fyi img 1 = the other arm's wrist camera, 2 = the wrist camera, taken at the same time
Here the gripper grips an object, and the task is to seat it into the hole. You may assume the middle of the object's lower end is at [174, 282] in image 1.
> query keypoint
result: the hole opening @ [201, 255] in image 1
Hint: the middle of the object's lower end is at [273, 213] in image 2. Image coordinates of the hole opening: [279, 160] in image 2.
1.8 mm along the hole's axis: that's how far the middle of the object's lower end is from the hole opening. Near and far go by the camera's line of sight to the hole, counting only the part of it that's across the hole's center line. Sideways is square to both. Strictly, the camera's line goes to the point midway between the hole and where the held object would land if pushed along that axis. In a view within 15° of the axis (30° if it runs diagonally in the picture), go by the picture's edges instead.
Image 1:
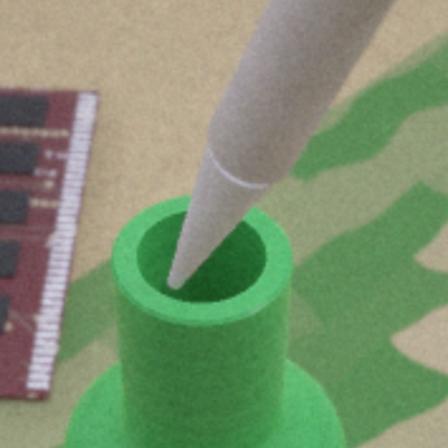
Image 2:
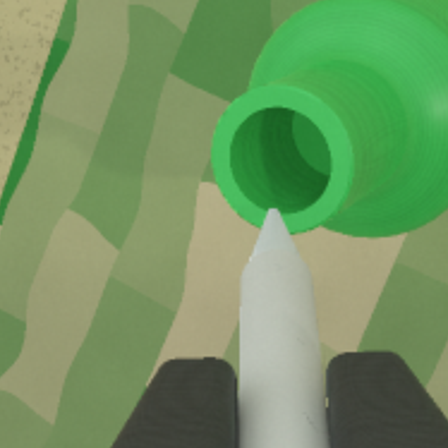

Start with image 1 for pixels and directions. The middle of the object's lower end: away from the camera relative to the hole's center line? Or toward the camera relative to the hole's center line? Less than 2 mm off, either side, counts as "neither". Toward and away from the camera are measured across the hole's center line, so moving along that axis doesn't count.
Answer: toward
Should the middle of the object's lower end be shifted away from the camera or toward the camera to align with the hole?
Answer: away
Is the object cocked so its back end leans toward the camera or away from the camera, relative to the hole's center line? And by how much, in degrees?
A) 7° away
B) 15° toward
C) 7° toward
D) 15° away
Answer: B
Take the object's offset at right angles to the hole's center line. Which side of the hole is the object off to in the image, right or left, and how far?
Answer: Left, 2.9 mm
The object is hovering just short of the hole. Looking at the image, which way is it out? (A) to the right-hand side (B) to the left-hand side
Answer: B
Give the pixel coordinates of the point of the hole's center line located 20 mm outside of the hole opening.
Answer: [199, 94]
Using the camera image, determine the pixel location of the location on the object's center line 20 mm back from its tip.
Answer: [237, 170]
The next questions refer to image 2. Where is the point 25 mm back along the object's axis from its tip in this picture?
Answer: [276, 287]
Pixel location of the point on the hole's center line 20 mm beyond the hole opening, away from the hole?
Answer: [217, 194]
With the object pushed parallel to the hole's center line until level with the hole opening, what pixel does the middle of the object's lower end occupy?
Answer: [278, 210]
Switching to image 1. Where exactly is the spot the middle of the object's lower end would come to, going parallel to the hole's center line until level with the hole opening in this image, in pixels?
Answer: [174, 295]
